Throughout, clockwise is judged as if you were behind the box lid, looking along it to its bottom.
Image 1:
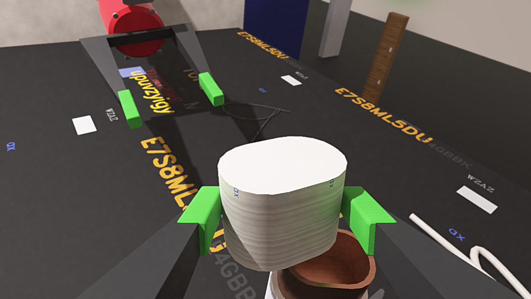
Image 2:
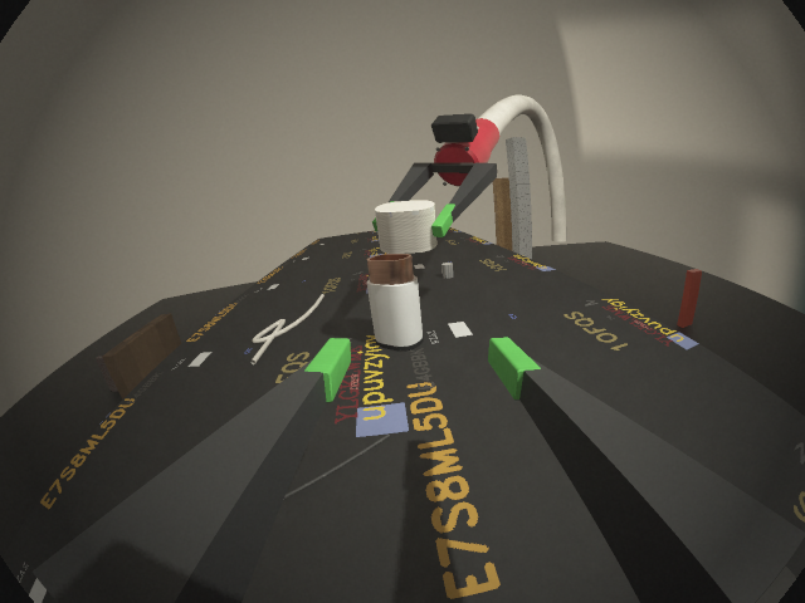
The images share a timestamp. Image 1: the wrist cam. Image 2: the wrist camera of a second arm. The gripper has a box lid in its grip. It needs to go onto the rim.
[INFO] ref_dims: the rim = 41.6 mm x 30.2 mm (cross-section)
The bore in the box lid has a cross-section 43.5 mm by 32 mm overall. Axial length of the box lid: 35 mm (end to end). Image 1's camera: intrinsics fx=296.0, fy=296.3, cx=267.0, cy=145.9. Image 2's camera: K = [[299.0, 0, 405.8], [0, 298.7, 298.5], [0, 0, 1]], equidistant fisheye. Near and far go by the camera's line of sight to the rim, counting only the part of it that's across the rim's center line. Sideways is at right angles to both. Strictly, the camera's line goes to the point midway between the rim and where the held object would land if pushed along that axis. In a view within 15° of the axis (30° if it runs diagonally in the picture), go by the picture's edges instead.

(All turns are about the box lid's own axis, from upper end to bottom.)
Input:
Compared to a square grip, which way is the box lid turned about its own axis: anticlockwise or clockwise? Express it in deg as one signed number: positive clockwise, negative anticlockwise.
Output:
-25
